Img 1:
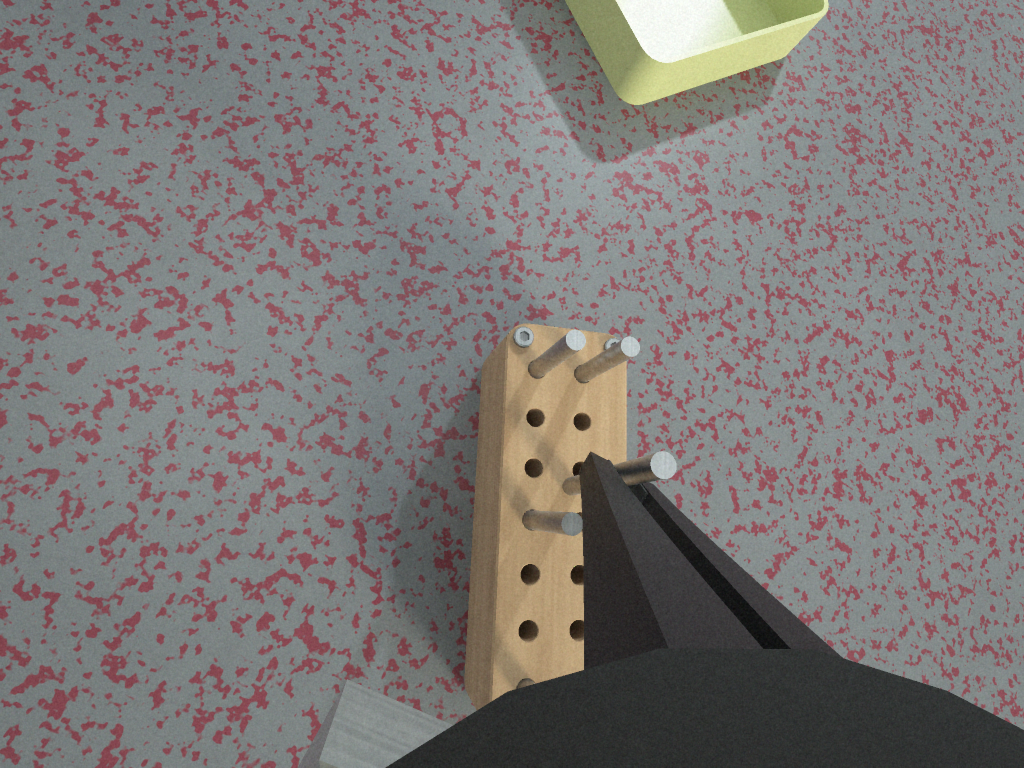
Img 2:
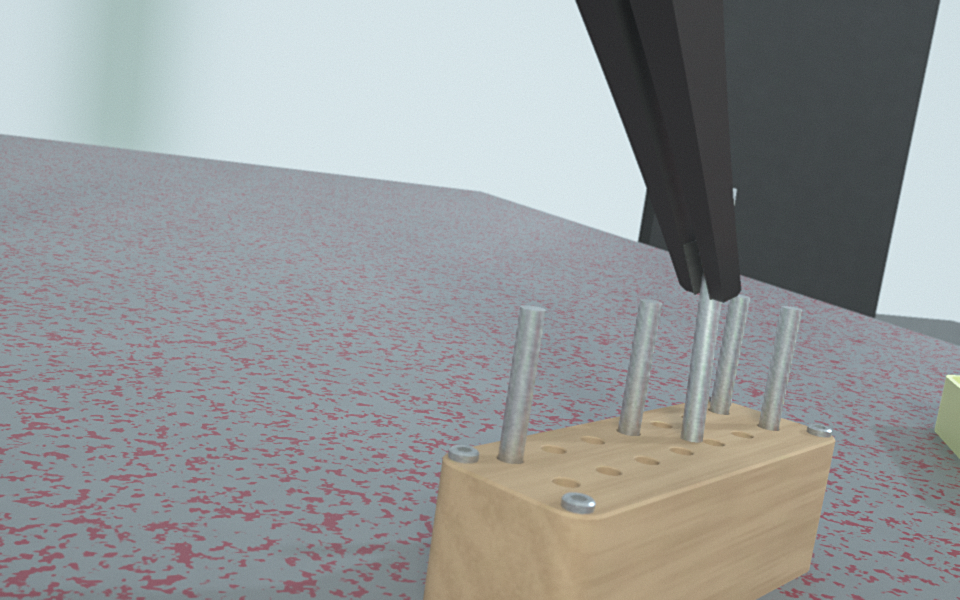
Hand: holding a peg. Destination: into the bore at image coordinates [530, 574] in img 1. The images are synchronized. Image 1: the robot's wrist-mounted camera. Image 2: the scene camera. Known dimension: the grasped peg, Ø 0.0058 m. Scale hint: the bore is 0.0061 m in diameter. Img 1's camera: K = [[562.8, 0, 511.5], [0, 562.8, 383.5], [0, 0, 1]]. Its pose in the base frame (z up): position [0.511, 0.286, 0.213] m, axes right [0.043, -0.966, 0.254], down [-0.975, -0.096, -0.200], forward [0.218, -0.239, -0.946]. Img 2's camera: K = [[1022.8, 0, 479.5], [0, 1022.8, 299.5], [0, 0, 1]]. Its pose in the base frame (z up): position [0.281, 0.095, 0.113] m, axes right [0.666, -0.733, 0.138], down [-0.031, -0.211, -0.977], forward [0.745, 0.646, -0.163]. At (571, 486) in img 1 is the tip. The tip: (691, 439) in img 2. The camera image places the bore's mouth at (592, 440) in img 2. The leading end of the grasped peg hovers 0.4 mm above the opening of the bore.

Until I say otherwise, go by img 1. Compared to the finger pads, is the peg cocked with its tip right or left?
right

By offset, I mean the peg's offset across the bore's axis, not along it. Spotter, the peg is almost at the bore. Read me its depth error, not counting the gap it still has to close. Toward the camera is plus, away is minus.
-10.0 mm

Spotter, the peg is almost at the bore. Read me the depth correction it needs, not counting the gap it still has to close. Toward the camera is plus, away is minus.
+10.0 mm

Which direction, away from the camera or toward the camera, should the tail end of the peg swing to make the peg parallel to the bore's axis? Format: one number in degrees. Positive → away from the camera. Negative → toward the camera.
4

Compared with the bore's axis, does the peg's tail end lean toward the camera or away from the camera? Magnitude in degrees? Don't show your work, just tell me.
toward, 4 deg

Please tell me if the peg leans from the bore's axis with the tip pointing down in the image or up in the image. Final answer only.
down

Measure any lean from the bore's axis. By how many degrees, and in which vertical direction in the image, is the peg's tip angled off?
2° down
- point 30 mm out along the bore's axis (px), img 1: (563, 588)
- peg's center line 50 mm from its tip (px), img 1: (632, 472)
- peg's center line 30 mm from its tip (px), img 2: (706, 327)
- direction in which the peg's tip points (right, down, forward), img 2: [-0.11, 0.99, 0.09]
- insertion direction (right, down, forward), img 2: [-0.14, 0.98, 0.16]
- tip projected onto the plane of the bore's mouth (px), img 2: (691, 440)
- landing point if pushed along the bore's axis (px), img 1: (570, 486)

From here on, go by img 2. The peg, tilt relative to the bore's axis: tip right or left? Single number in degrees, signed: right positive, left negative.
2

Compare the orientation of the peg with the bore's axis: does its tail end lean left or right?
left

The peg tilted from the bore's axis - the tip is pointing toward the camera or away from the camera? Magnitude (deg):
toward, 4 deg

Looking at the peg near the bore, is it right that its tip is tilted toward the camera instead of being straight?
Yes
